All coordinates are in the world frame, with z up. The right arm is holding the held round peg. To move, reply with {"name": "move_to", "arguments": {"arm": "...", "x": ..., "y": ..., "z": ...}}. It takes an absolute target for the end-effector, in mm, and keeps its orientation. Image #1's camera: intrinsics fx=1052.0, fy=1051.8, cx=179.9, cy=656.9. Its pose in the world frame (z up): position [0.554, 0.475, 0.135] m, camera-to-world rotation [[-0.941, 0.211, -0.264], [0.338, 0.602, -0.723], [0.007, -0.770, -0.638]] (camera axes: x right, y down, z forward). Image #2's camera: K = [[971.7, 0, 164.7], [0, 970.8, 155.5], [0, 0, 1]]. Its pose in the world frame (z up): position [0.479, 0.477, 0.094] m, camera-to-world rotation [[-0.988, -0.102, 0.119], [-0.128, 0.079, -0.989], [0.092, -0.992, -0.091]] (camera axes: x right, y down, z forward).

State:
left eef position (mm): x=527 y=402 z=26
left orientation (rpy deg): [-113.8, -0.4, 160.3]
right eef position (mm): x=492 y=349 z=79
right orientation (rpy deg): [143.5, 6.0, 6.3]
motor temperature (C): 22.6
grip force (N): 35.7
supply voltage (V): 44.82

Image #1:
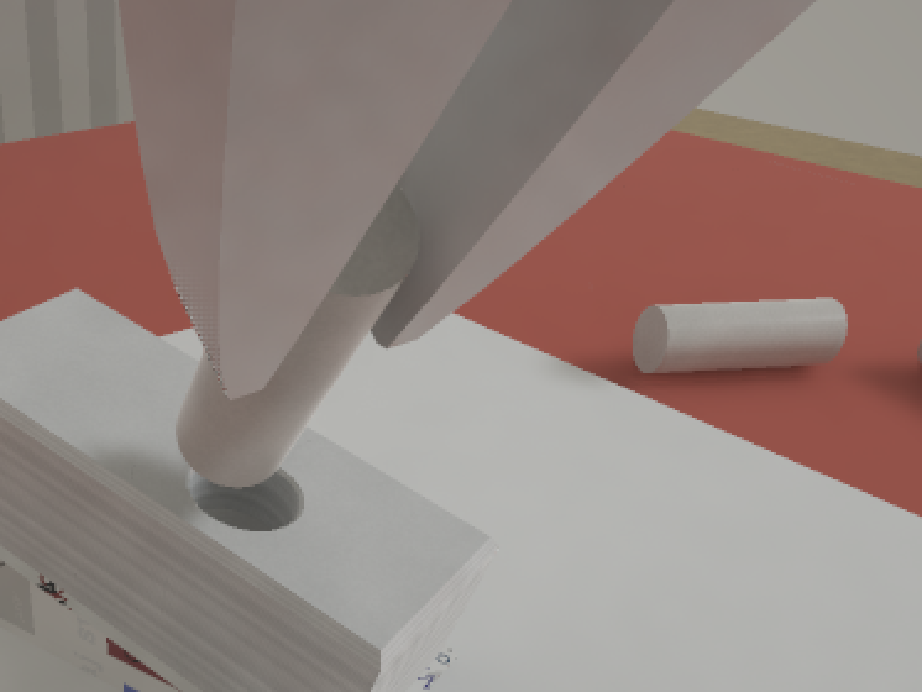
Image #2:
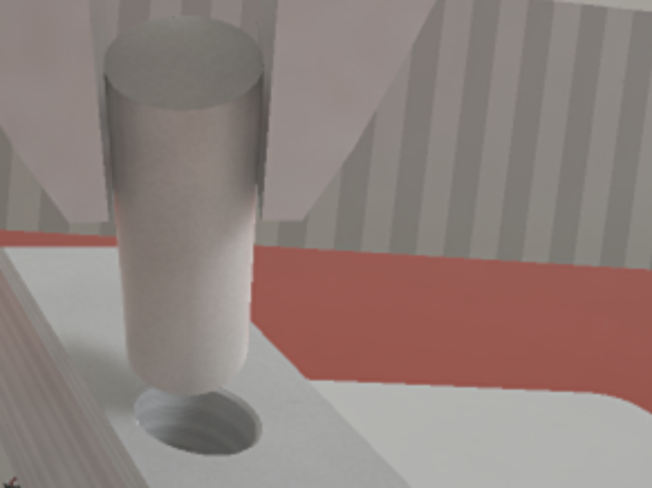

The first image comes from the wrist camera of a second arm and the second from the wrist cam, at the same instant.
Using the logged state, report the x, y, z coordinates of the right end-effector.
x=492 y=349 z=79
